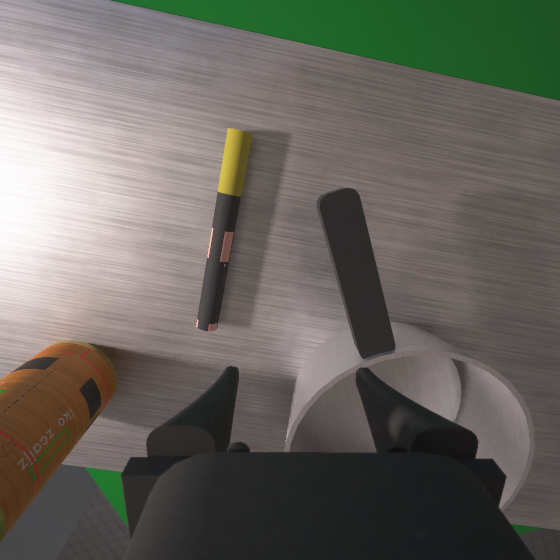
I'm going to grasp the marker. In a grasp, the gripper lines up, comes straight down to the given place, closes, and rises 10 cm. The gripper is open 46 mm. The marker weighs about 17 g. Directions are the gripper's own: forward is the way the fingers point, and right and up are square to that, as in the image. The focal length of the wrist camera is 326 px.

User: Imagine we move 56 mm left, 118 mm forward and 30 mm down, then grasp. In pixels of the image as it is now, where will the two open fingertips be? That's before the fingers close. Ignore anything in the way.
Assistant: (182, 324) and (242, 324)

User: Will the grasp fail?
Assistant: No
